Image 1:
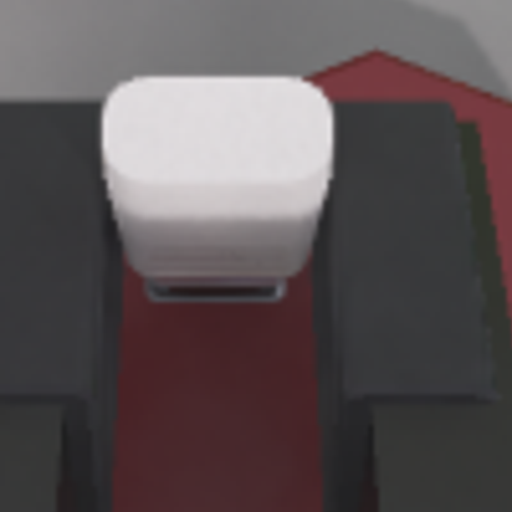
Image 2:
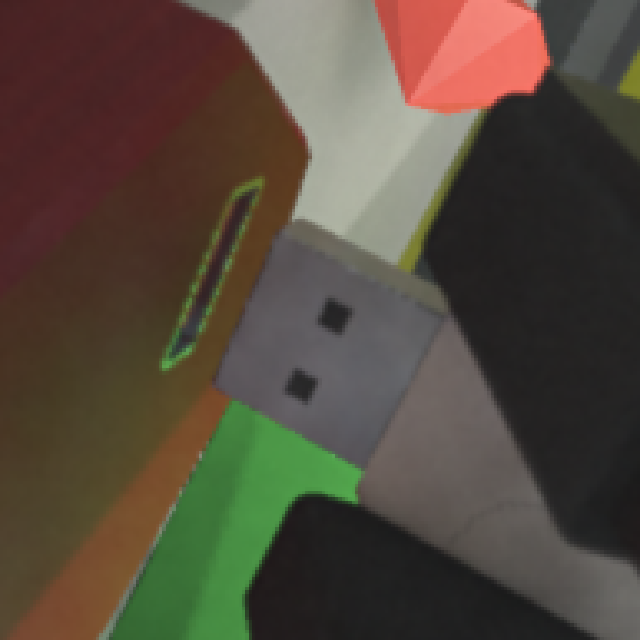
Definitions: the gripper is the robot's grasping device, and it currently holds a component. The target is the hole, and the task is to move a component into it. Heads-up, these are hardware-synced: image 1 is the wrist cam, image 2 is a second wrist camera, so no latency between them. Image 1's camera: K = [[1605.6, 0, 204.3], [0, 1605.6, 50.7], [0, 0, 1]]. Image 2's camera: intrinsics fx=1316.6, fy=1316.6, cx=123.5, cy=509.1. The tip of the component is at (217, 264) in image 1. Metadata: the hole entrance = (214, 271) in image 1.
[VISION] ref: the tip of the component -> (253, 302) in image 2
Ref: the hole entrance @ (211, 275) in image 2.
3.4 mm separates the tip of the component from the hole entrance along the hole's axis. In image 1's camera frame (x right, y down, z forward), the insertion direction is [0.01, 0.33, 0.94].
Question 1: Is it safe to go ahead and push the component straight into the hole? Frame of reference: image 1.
Yes. It's lined up and straight, so guide it straight in.
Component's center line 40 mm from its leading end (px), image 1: (217, 152)
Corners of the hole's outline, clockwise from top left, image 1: (152, 246), (277, 246), (277, 296), (151, 296)
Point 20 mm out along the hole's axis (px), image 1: (214, 225)
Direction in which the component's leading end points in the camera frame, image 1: [0.01, 0.33, 0.94]
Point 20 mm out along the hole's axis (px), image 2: (479, 419)
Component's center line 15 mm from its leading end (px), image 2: (454, 410)
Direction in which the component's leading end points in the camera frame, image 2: [-0.84, -0.50, 0.21]
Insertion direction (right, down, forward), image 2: [-0.84, -0.50, 0.21]
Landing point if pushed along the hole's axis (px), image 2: (210, 278)
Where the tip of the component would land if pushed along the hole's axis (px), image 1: (217, 271)
